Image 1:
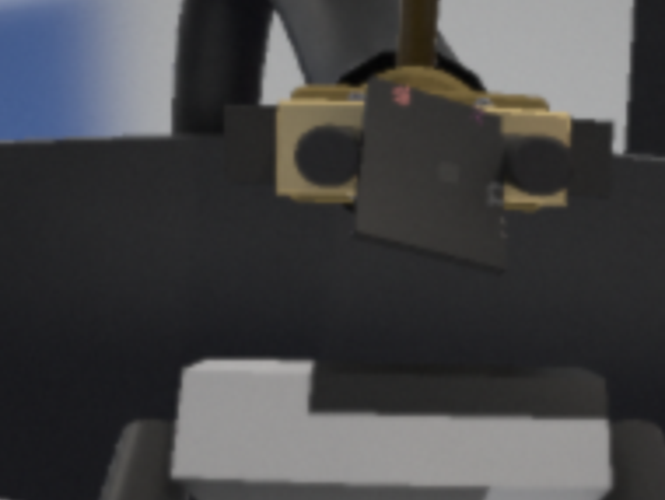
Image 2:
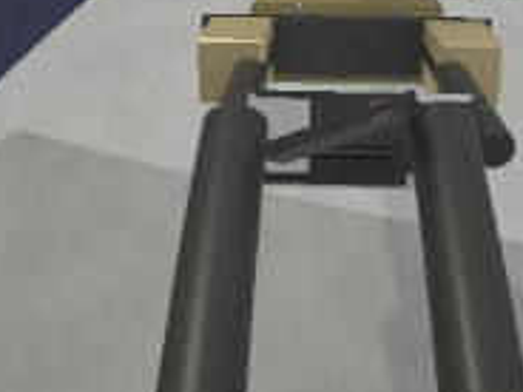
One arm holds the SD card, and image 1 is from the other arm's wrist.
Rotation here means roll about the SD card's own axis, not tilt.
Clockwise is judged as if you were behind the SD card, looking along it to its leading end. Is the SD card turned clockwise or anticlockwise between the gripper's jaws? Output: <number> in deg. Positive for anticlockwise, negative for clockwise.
19
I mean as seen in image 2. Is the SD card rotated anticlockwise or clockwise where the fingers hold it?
anticlockwise
